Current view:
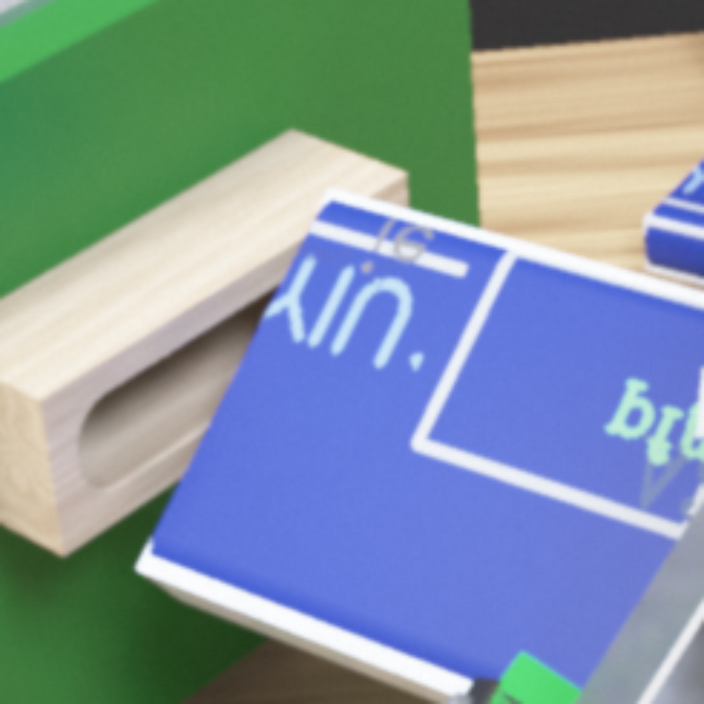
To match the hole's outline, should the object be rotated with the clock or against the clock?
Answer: with

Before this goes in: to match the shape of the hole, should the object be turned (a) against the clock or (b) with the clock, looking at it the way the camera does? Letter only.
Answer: b

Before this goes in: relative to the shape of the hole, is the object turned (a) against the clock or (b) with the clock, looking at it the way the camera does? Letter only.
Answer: a

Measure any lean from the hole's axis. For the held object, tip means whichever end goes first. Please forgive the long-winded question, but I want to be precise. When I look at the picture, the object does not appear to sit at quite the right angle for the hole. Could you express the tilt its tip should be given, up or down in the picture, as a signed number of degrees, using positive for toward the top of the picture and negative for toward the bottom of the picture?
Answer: +5°

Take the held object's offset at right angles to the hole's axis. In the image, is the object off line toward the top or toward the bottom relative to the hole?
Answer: Toward the bottom

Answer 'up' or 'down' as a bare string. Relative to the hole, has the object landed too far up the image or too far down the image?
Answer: down

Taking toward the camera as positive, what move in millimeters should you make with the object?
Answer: 1.3 mm

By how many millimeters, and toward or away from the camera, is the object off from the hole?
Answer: 1.3 mm away from the camera.

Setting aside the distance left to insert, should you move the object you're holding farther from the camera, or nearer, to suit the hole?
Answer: Nearer
